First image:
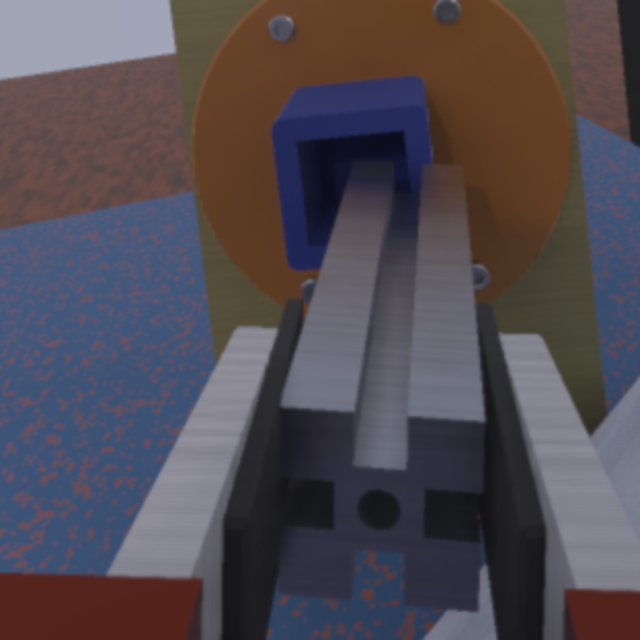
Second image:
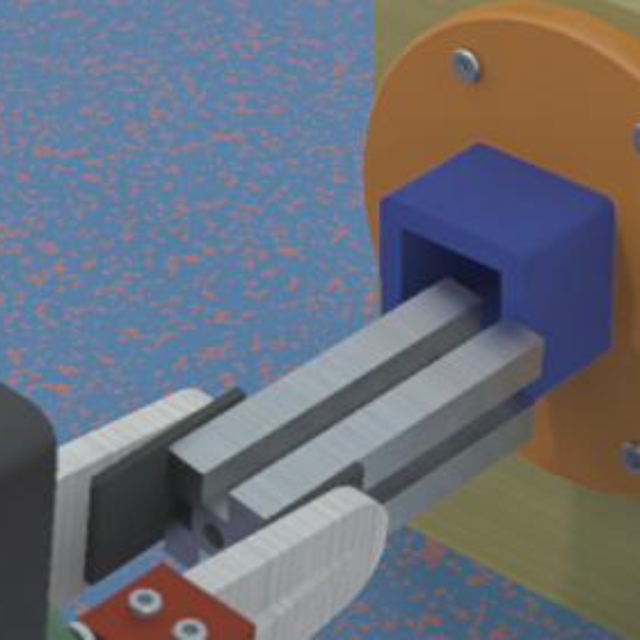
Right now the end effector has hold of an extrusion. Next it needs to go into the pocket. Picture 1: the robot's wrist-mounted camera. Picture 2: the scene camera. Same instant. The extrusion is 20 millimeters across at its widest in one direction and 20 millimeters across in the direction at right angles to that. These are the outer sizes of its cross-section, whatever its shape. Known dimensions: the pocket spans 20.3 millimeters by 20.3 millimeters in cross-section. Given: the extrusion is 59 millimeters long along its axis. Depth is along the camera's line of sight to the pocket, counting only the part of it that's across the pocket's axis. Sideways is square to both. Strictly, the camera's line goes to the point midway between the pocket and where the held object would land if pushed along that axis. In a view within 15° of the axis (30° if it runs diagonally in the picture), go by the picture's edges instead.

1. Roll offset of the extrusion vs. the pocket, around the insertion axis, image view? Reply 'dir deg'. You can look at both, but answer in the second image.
cw 8

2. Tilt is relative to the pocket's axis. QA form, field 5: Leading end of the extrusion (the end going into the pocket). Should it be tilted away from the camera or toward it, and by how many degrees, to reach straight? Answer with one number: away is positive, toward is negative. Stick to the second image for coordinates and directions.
3°

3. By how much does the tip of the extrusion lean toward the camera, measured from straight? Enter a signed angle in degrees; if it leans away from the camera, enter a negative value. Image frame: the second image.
3°

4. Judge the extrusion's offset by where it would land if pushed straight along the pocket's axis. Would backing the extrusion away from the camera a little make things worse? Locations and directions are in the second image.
No

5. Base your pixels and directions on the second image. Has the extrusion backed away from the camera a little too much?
No

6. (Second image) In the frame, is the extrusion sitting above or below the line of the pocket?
Below

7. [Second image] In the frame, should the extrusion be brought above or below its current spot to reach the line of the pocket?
Above

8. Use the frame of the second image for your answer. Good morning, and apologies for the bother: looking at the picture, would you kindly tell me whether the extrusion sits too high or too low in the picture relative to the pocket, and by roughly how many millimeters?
Too low, by 10.2 mm
